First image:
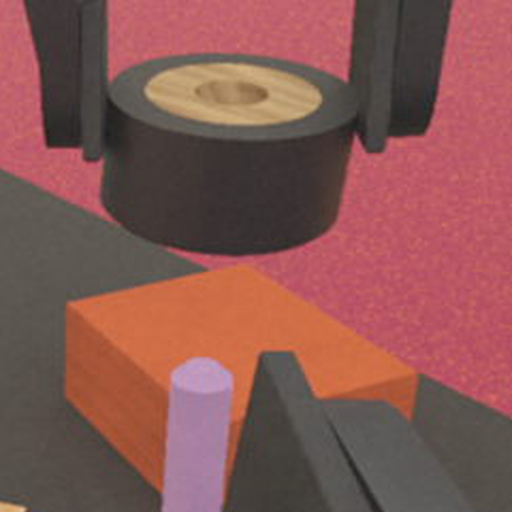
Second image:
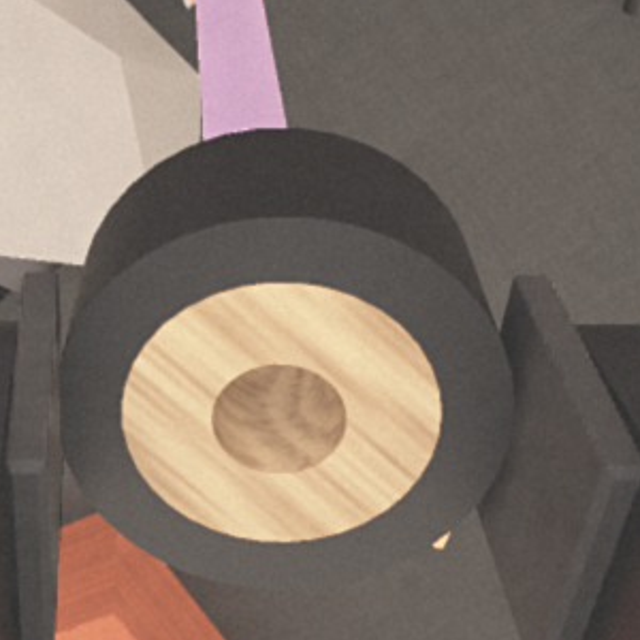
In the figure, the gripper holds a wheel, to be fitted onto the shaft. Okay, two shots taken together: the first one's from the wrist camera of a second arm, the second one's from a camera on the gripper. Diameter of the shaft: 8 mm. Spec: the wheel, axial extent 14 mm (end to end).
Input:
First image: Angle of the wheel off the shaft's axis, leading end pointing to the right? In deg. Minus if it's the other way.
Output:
-3

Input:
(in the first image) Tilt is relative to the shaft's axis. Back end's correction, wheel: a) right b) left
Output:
b

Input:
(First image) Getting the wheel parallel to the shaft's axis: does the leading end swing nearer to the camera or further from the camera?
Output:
Nearer

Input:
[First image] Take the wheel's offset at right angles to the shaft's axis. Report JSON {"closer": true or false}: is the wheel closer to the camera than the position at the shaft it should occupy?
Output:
{"closer": true}

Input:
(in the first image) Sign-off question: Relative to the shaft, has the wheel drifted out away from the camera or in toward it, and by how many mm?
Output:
In toward the camera, 2.1 mm
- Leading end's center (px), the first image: (215, 205)
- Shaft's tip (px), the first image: (202, 365)
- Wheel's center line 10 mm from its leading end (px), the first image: (226, 127)
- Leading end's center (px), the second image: (272, 304)
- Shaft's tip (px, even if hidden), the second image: (250, 178)
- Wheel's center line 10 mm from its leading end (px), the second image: (276, 381)
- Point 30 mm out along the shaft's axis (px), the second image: (275, 382)
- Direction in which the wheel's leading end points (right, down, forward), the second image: [0.11, -0.49, 0.86]
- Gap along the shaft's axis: 0.0236 m
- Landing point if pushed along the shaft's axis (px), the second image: (253, 157)
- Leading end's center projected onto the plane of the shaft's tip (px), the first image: (202, 373)

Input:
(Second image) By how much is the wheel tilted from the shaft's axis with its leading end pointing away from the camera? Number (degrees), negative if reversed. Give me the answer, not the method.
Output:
4
